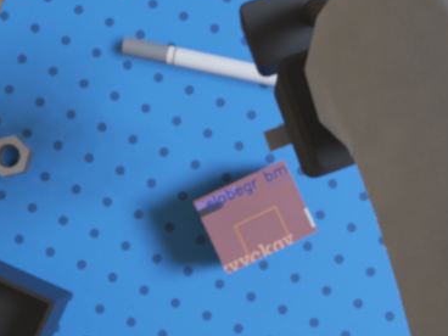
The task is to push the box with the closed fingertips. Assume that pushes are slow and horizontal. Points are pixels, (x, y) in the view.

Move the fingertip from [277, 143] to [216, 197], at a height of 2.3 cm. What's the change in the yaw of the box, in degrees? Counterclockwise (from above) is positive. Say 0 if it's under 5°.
9
